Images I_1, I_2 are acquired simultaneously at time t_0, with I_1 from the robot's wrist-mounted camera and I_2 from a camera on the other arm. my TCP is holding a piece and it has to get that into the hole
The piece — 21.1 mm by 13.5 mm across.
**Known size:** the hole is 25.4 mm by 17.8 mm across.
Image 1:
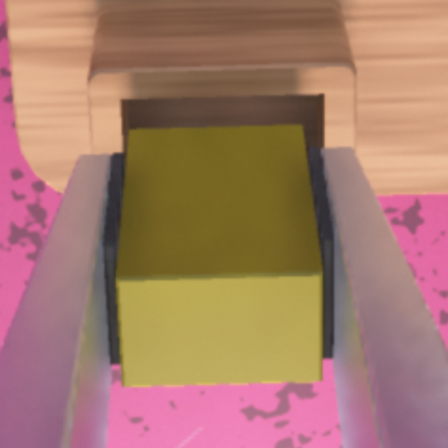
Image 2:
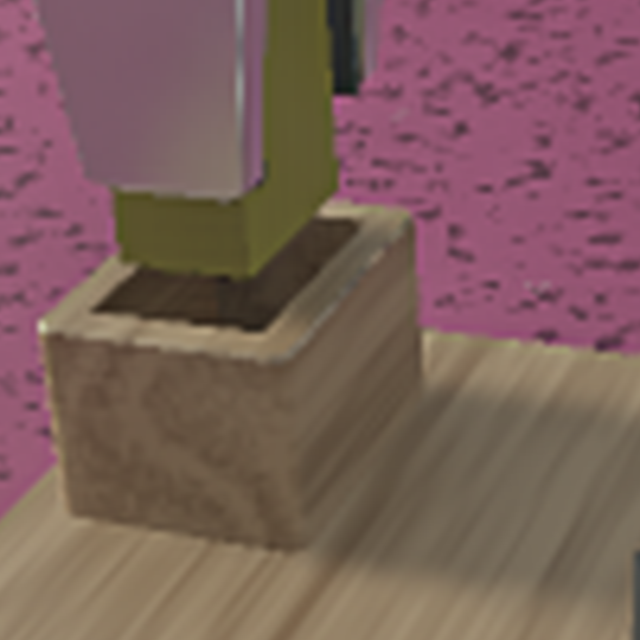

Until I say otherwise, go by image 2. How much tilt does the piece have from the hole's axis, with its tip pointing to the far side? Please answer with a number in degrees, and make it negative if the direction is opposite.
0

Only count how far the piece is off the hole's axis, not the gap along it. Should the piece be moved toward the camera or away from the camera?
toward the camera

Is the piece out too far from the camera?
Yes

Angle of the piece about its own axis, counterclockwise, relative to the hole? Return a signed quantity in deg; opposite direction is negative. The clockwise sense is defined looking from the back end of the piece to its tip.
0

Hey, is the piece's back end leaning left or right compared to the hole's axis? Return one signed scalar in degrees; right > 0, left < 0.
0

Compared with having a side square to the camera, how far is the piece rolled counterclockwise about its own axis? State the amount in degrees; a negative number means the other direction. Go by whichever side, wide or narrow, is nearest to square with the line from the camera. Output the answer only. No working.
-27
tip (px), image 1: [217, 174]
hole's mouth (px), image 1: [224, 160]
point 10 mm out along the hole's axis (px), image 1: [225, 202]
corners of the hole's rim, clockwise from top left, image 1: [120, 99], [325, 93], [324, 218], [126, 224]
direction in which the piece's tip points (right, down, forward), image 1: [-0.02, -0.36, 0.93]
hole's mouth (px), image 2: [232, 264]
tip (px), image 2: [233, 228]
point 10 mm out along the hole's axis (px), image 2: [222, 168]
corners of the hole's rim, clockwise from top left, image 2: [88, 311], [205, 203], [367, 220], [262, 334]
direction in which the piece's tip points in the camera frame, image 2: [0.07, 0.90, 0.42]
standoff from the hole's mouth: 3.4 mm
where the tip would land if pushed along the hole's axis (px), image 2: [236, 260]
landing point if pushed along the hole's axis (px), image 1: [216, 160]

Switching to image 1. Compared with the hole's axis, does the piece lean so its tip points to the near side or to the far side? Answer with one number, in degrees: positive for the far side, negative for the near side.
0
